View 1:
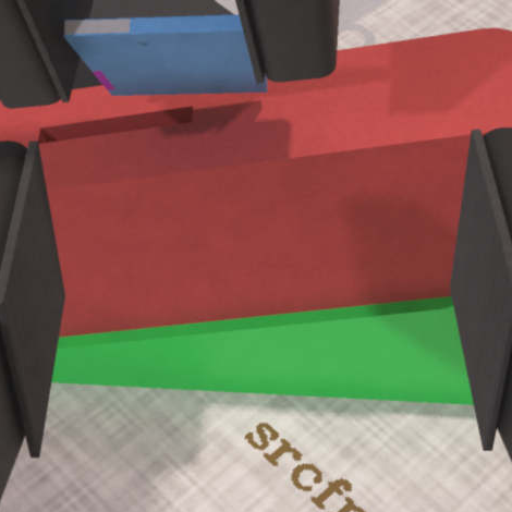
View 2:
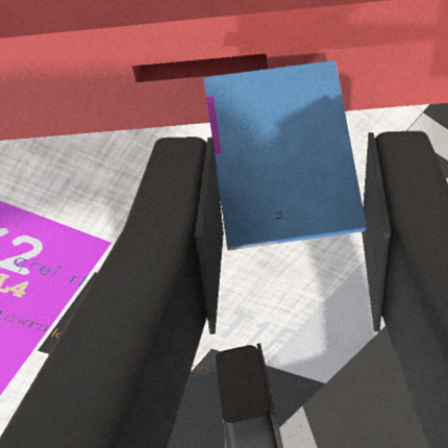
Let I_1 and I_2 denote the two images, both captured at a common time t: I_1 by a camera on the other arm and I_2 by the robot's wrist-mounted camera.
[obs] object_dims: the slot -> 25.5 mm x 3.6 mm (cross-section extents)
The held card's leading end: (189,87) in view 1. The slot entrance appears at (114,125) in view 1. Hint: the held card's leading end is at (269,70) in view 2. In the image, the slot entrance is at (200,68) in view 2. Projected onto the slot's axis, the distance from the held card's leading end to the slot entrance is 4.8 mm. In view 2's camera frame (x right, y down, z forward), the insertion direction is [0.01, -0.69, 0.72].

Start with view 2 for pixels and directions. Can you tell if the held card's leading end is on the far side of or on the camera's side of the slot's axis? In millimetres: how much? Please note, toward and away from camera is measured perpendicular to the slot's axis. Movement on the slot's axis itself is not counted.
camera's side, 4 mm
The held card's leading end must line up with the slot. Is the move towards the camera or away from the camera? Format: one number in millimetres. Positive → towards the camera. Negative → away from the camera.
-4
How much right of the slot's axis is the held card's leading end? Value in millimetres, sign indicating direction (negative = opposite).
13
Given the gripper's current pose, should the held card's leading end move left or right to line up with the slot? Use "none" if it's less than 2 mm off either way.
left
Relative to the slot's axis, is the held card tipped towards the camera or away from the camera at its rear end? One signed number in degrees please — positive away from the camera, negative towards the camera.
31
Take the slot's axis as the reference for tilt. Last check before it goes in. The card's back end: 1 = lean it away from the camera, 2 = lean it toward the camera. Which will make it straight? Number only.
2
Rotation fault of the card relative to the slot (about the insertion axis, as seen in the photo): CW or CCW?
CW
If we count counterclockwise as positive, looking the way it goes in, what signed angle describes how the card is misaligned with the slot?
-4°
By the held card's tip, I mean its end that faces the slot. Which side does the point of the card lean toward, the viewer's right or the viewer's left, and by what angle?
The viewer's left, 12°
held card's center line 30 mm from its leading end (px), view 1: (159,29)
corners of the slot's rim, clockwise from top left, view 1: (40,127), (193,105), (192,122), (37,144)
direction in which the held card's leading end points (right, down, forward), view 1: [0.11, 0.04, 0.99]
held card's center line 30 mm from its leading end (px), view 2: (295,228)
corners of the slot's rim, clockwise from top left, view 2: (131,65), (266,53), (268,70), (136,82)
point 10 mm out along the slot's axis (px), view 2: (195,96)
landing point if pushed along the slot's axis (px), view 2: (269,58)
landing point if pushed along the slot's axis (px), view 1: (196,110)
